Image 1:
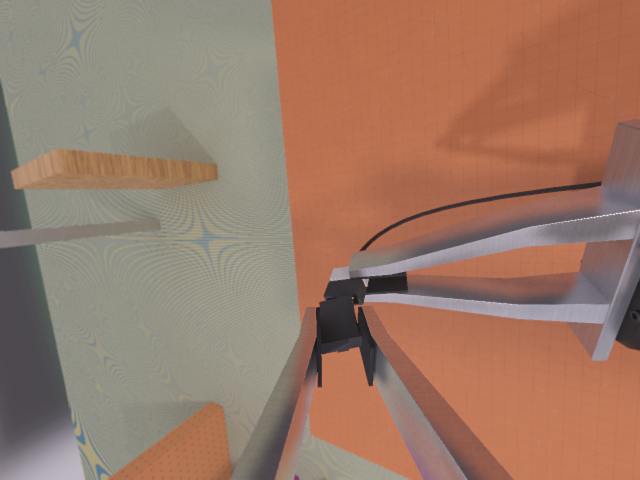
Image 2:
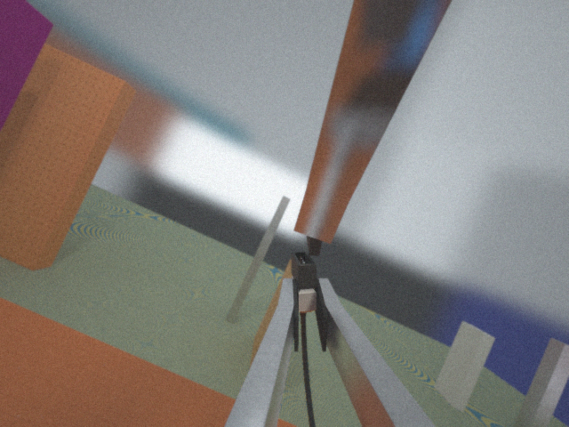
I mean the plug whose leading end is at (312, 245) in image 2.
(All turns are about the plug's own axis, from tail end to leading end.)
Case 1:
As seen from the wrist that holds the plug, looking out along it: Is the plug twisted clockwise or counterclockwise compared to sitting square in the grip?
Counterclockwise
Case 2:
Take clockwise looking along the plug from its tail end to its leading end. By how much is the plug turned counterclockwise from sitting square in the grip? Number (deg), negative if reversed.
14
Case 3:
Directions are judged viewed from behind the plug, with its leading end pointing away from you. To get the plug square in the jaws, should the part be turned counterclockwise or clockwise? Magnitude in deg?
Clockwise, 14 degrees
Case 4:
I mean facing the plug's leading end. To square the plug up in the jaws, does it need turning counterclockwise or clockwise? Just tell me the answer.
Counterclockwise
